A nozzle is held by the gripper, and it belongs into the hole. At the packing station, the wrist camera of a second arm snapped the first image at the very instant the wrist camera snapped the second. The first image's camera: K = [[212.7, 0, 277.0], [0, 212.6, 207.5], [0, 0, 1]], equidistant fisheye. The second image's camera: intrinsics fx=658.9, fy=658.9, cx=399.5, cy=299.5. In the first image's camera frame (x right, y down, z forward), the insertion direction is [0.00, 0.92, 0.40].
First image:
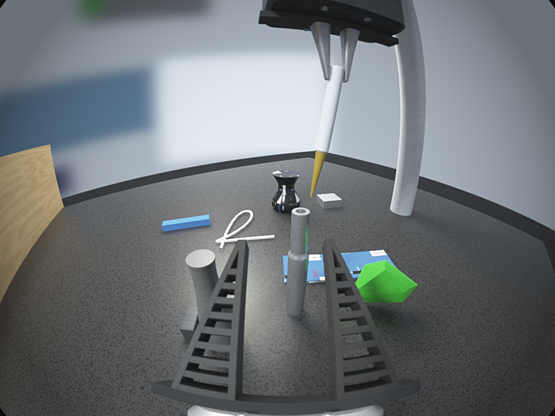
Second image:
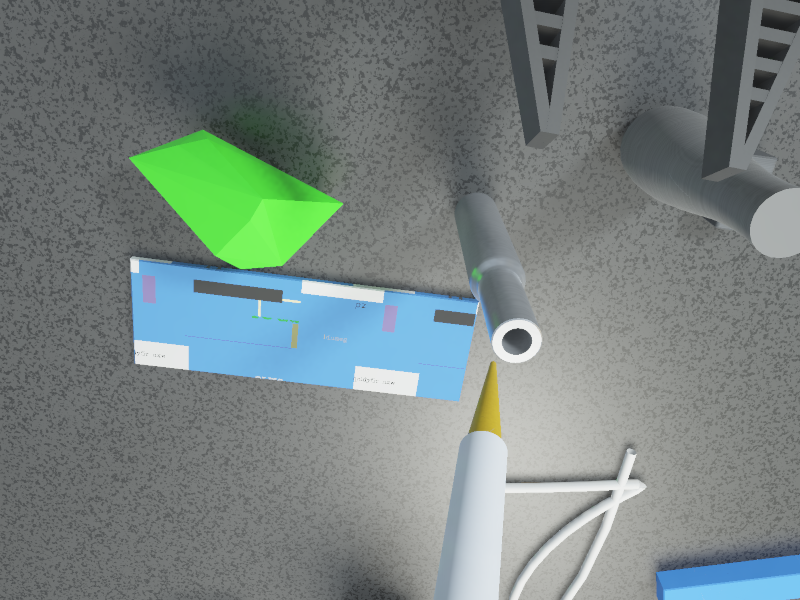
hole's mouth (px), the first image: (300, 211)
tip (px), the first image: (311, 197)
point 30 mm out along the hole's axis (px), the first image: (302, 176)
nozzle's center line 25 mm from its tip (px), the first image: (317, 167)
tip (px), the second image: (493, 363)
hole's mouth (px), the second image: (516, 341)
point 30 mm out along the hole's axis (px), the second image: (534, 398)
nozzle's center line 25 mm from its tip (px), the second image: (487, 415)
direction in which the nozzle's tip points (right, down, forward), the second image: [0.18, -0.42, 0.89]
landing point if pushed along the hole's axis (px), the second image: (488, 343)
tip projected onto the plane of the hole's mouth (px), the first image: (310, 210)
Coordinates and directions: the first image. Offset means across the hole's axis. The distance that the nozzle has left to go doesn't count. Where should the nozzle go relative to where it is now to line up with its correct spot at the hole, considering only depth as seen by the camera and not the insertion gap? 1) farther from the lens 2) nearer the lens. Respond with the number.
2
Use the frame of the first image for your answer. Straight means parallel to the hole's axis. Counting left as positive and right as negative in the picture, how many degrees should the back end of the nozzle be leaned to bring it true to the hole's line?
9.7°
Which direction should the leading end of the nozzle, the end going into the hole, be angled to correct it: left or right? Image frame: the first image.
right
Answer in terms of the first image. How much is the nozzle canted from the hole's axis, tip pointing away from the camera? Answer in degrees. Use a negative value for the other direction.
-3.4
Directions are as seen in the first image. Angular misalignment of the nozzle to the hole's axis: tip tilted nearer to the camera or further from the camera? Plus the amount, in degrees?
3.4° nearer
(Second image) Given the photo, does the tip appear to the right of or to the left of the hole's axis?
left
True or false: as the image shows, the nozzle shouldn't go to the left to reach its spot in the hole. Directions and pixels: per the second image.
True
